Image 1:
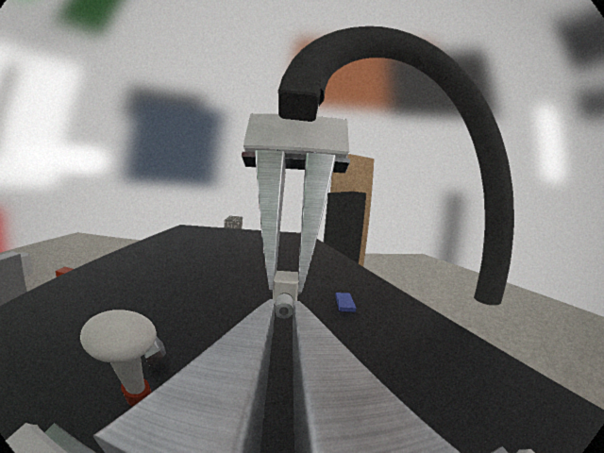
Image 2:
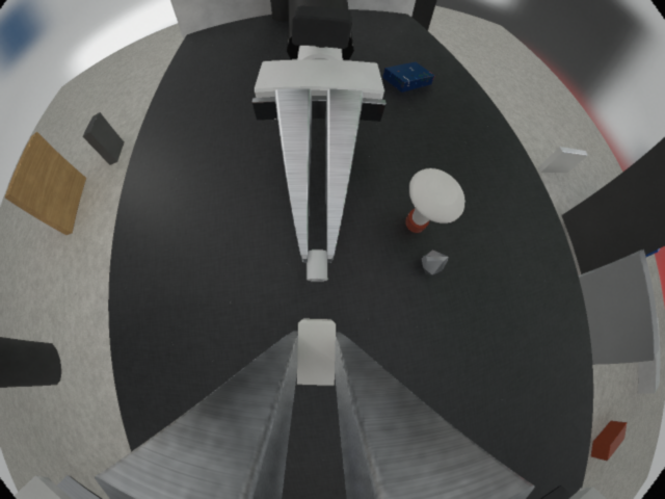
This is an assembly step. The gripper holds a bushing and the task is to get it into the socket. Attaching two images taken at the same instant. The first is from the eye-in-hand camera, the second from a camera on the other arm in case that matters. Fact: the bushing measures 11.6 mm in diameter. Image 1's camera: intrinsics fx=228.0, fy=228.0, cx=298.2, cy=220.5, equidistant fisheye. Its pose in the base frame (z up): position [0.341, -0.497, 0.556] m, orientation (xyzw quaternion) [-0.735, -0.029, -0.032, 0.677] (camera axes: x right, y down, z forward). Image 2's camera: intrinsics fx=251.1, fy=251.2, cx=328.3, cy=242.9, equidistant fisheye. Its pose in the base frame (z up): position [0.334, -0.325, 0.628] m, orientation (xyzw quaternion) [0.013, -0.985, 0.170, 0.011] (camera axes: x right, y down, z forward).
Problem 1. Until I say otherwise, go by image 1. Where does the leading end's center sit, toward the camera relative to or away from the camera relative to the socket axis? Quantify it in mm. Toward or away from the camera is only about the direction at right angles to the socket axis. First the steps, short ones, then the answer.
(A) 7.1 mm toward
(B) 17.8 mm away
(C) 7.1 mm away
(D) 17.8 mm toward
Image 1: leading end at [284, 301], socket at [285, 299]
Image 2: leading end at [317, 279], socket at [316, 319]
Let g be the gap along the axis, d the offset away from image 1's camera, and s the offset to the right in image 1
s ≈ -0.3 mm
In image 1 it looks 1.1 mm out along the axis: 0.34 g + 0.94 d = 1.1
In image 2 it looks 22.6 mm out along the axis: 1.0 g + 0.04 d = 22.6
Solving: g = 22.9 mm, d = -7.1 mm
Answer: A
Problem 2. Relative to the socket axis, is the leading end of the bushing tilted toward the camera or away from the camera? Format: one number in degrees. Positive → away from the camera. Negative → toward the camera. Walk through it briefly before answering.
If it were straight, the bushing would be seen about 21° from end-on
It's seen about 22° from end-on
Its back end leans 22 - 21 = 1° away from the camera, so its leading end points toward the camera
Answer: -1
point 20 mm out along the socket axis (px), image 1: [283, 309]
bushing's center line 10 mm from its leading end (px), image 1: [284, 307]
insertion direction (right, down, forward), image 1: [-0.01, 0.00, 1.00]
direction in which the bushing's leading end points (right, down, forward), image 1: [-0.04, -0.04, 1.00]
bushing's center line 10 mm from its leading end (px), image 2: [317, 262]
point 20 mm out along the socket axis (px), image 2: [317, 286]
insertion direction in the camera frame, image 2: [-0.02, 0.97, -0.26]
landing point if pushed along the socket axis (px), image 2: [316, 320]
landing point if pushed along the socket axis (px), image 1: [285, 291]
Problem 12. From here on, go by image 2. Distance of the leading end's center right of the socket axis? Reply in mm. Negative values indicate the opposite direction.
-0.3
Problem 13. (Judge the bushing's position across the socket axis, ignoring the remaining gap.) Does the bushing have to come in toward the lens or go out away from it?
out
